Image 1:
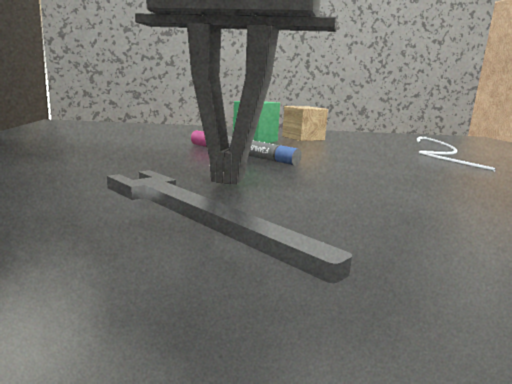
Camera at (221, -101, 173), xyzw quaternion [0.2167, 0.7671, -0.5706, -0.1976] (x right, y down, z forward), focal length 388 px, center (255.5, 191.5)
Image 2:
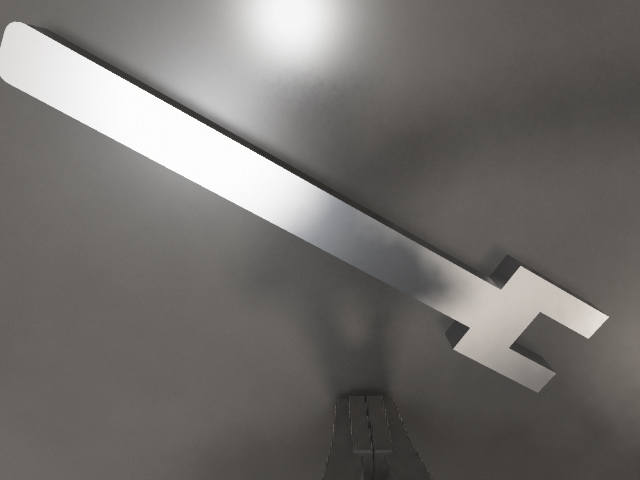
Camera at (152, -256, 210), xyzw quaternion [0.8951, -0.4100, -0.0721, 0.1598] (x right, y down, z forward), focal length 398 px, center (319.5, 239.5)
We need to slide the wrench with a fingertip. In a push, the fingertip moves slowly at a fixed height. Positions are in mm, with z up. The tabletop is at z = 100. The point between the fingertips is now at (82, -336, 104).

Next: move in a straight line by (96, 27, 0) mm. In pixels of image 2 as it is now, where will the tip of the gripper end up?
(539, 149)

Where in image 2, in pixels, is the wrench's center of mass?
(350, 231)

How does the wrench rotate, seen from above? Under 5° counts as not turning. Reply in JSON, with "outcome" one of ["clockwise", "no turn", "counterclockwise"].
{"outcome": "counterclockwise"}

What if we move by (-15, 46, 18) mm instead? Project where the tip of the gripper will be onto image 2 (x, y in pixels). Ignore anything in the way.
(215, 416)

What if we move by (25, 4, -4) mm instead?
(405, 360)

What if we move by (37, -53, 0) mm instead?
(548, 435)
